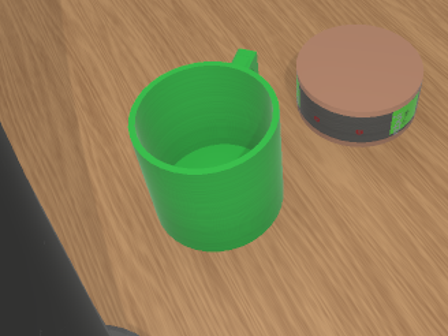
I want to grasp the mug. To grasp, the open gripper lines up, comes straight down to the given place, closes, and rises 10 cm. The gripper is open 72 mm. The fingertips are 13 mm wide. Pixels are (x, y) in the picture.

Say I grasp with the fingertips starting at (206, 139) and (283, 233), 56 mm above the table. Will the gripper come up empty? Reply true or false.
false
